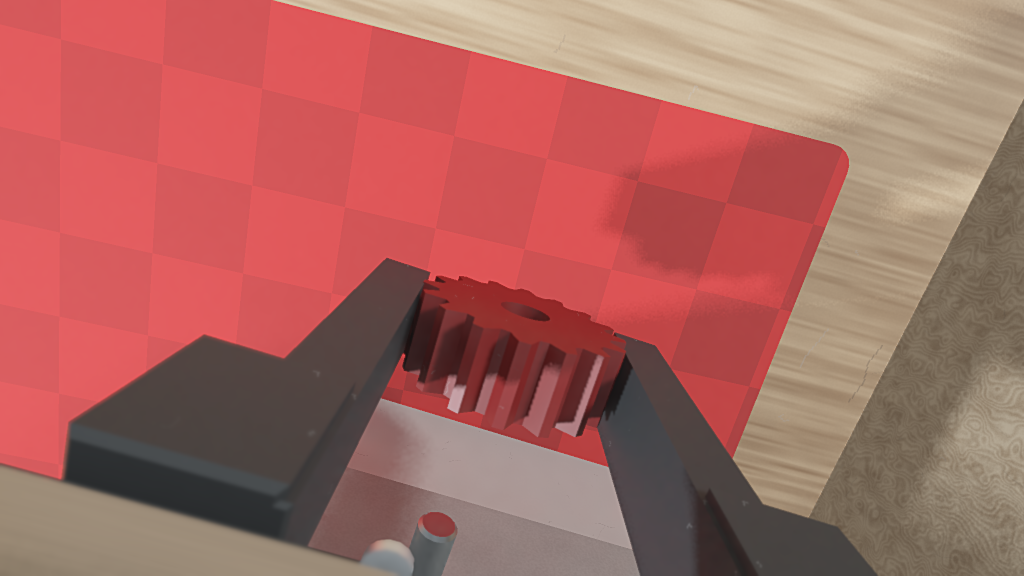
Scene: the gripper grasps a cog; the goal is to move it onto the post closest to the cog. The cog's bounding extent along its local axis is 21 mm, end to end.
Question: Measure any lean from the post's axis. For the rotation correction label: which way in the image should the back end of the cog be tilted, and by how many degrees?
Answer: Right, 2°
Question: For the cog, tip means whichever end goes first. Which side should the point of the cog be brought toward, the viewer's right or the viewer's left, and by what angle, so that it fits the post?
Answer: The viewer's left, 2°
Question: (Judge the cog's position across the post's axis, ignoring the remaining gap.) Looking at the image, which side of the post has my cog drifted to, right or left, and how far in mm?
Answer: Right, 2.9 mm
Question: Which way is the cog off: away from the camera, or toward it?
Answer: away
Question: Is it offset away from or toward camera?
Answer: Away
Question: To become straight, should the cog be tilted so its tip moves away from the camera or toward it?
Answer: It should be tilted so its tip moves away from the camera.
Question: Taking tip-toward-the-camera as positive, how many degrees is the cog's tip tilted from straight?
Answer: 4 degrees
